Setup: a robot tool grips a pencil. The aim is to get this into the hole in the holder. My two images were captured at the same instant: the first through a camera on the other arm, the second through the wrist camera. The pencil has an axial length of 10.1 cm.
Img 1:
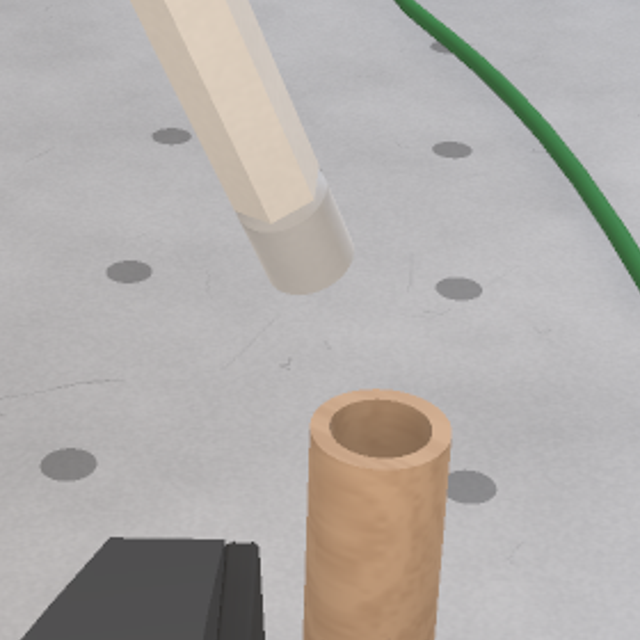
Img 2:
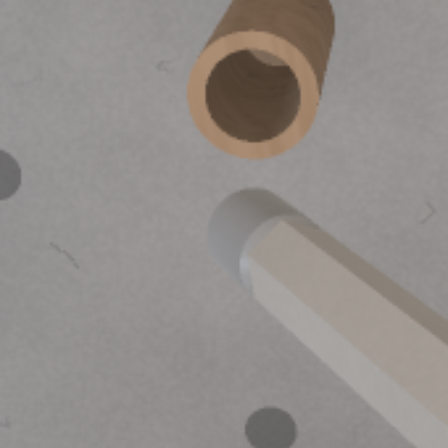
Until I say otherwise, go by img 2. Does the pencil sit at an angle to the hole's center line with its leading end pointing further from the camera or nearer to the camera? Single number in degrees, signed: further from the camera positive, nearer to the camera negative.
10
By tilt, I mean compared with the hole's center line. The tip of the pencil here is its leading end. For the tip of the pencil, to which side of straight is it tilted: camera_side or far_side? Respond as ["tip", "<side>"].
["tip", "far_side"]
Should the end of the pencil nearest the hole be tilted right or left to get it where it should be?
right
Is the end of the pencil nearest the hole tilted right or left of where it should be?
left
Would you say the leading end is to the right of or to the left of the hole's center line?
Right
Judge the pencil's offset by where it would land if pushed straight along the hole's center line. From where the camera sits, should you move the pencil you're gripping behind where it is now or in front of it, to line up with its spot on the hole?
In front
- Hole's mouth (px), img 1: [380, 427]
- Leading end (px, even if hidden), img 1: [313, 266]
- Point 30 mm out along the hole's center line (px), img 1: [399, 108]
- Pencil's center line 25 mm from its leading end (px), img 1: [214, 54]
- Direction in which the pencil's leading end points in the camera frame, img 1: [0.30, 0.64, 0.71]
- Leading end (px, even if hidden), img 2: [245, 228]
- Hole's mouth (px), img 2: [252, 95]
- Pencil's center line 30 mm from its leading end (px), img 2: [398, 353]
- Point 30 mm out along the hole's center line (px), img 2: [212, 196]
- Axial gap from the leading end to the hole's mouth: 12.4 mm
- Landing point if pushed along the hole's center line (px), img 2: [259, 184]
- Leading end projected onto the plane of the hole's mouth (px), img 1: [309, 387]
